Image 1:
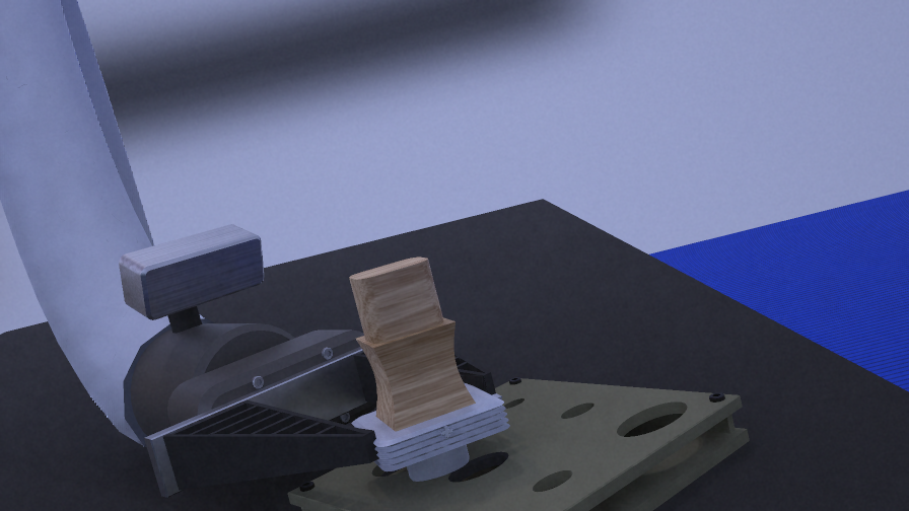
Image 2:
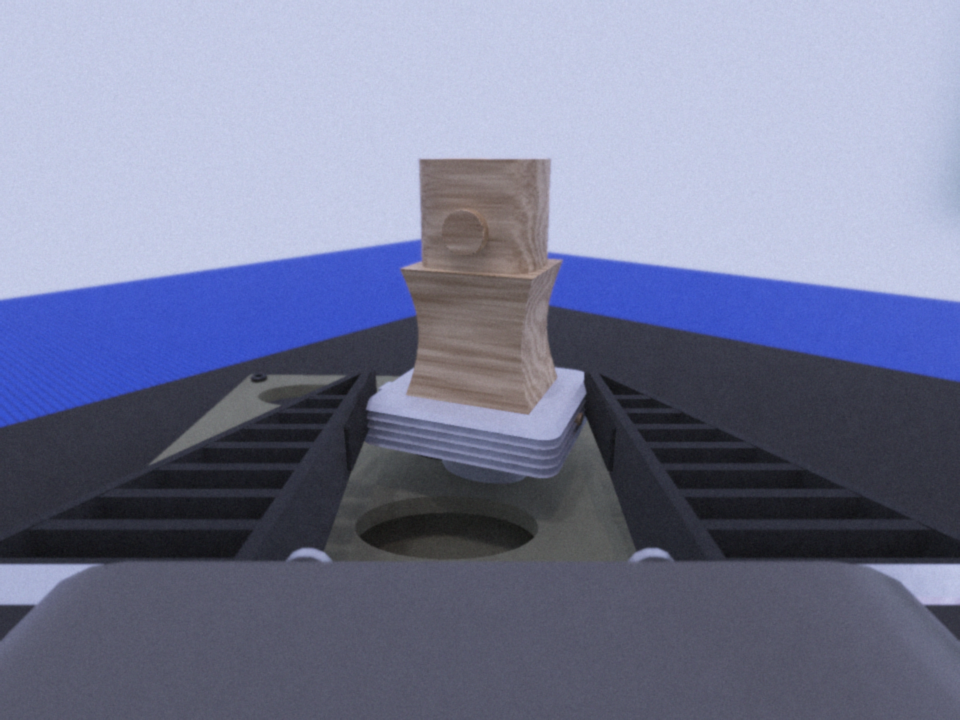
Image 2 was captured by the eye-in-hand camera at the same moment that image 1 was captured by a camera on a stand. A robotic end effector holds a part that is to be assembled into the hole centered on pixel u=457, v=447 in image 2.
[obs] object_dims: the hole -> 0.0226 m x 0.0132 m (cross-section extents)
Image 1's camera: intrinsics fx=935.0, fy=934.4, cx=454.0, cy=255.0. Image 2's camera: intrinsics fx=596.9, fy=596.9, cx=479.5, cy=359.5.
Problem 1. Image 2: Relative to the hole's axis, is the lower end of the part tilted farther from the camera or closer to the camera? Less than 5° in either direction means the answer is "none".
none
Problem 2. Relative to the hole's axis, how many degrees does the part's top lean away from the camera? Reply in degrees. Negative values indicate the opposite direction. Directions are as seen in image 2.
0
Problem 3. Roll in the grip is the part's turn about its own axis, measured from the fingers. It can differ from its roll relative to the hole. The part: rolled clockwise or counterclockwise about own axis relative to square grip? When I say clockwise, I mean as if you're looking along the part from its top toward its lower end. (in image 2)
clockwise
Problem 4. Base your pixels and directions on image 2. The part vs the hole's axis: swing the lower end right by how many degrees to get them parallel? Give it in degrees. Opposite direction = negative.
0
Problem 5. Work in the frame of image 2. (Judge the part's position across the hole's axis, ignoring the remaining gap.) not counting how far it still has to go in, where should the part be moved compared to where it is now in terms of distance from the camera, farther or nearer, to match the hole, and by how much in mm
farther, 12 mm
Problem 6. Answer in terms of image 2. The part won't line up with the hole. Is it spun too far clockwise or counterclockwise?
It's spun 20° too far clockwise.
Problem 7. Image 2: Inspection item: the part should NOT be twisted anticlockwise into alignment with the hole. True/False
False
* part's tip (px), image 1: (440, 469)
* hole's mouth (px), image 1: (478, 466)
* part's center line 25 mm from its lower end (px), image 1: (422, 401)
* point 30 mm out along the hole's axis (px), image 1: (457, 383)
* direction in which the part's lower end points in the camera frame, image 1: [0.24, 0.96, 0.13]
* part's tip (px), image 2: (484, 469)
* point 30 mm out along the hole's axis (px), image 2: (456, 339)
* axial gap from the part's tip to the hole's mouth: 0 mm
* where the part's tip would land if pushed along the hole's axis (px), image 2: (484, 470)
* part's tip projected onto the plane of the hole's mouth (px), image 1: (440, 470)
